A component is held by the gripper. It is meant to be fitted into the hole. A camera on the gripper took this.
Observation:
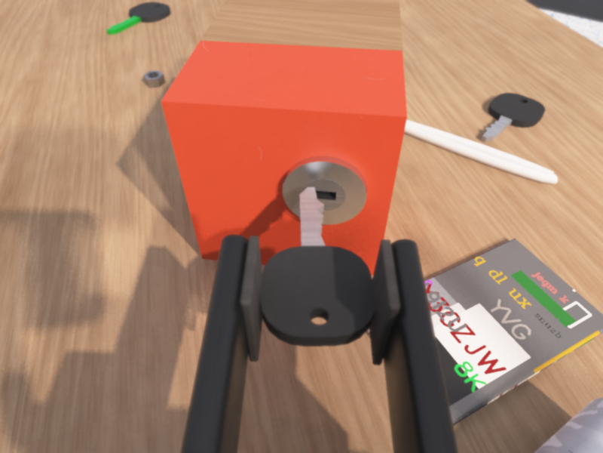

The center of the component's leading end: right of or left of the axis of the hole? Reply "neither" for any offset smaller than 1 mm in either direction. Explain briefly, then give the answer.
Tip at (310, 190), hole at (324, 195)
Gap along the axis ≈ 3.7 mm
Pushed straight in, it lands at (312, 182)
Its miss has a component of 13.6 px left
Scale that way ≈ 3.52 px/mm
Offset = 13.6 / 3.52 = 3.9 mm
Answer: Left
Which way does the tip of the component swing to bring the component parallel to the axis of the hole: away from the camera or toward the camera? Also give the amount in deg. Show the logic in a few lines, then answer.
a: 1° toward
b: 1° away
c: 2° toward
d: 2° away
If it were straight, the component would be seen about 42° from end-on
It's seen about 40° from end-on
Its back end leans 42 - 40 = 2° toward the camera, so its tip points away from the camera
Answer: c
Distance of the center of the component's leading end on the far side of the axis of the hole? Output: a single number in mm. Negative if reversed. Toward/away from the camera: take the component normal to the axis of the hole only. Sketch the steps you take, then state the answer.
Tip at (310, 190), hole at (324, 195)
Gap along the axis ≈ 3.7 mm
Pushed straight in, it lands at (312, 182)
Its miss has a component of 11.3 px toward the camera
Scale that way ≈ 2.65 px/mm
Offset = 11.3 / 2.65 = 4.3 mm
Answer: -4.3
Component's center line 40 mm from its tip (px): (318, 313)
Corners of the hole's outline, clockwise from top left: (312, 190), (336, 192), (335, 200), (312, 198)
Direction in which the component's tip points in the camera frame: [-0.03, -0.71, 0.71]
